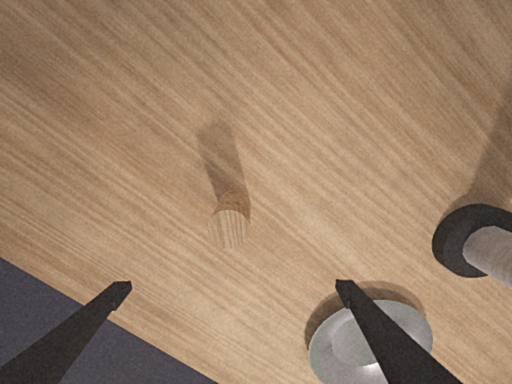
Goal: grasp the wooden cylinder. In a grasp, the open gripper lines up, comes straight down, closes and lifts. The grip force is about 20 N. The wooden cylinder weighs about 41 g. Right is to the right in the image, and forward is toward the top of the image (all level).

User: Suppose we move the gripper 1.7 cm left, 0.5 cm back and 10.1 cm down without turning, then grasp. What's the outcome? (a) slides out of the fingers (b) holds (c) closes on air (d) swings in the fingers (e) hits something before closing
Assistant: b

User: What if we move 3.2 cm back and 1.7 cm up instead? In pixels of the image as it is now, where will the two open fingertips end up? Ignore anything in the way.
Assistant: [123, 368] and [341, 365]

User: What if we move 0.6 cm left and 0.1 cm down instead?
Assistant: [122, 282] and [322, 281]

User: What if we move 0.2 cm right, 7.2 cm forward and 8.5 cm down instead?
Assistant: [178, 134] and [307, 134]

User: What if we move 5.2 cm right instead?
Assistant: [235, 283] and [436, 282]
